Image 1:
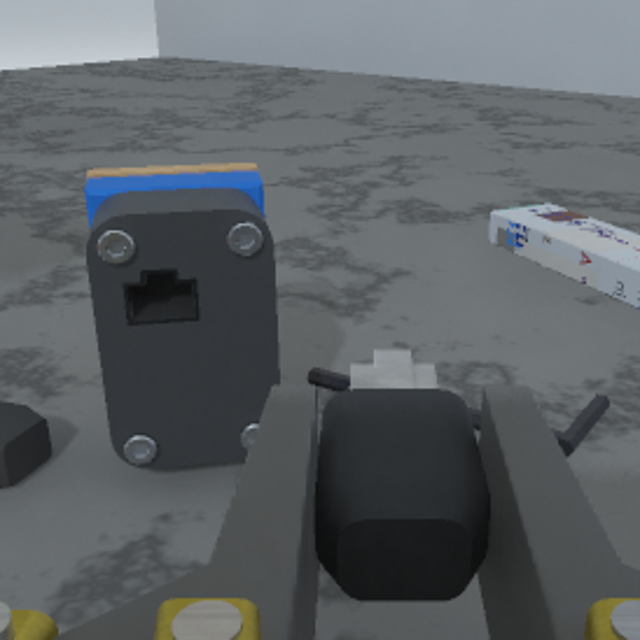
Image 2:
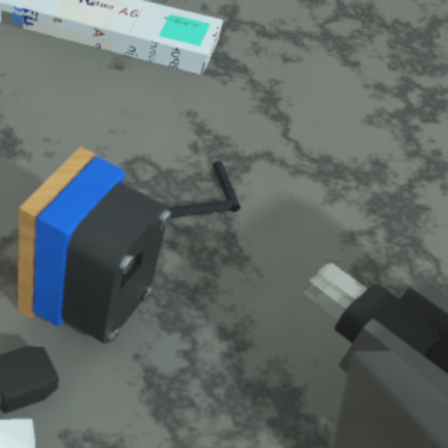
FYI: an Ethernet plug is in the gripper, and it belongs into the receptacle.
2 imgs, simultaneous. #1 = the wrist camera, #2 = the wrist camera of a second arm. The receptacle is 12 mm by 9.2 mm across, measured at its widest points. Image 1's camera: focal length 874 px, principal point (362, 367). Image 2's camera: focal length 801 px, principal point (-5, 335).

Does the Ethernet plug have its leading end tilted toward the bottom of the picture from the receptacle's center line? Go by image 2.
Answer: No
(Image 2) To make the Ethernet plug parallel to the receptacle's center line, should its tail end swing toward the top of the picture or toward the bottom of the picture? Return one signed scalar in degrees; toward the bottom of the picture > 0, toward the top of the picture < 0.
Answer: -10
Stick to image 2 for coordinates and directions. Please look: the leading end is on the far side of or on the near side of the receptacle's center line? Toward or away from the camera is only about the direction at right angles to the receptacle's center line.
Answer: Far side
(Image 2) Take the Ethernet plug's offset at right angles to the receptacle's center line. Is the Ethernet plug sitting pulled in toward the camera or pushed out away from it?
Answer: Pushed out away from the camera, 17.0 mm.
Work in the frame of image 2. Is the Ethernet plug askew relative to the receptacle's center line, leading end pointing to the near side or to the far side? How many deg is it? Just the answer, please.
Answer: Far side, 8°
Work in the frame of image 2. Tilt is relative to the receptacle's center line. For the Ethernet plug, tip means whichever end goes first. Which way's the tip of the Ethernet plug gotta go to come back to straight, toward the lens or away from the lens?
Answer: Toward
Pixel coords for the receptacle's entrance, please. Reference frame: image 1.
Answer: (162, 302)
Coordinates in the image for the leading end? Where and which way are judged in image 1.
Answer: (391, 385)
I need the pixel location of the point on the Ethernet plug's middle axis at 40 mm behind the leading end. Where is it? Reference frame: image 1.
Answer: (404, 559)
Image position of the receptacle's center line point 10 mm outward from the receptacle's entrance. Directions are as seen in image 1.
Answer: (162, 321)
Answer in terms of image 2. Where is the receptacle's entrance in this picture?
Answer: (131, 270)
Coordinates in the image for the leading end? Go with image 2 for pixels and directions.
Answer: (316, 277)
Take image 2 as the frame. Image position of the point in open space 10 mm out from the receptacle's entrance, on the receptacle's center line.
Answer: (157, 284)
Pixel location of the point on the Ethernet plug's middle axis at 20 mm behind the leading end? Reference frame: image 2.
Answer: (367, 315)
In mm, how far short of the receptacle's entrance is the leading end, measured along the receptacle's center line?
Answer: 51.5 mm
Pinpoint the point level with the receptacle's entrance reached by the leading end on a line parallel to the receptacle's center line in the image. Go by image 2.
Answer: (180, 207)
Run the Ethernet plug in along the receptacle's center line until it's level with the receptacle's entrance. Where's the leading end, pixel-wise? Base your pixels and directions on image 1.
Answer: (325, 273)
